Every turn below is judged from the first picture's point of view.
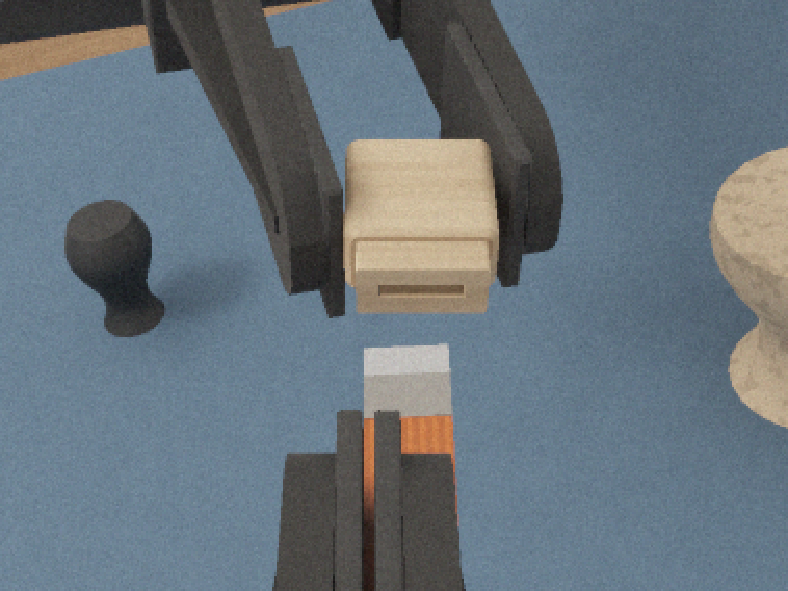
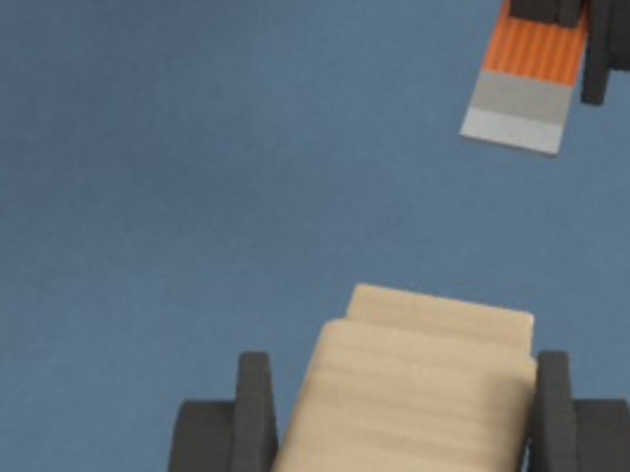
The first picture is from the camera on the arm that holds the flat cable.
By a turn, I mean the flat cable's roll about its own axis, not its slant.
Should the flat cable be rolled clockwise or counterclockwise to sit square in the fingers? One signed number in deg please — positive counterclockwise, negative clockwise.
-4

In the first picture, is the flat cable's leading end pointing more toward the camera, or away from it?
away

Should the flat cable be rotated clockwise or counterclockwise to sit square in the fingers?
clockwise
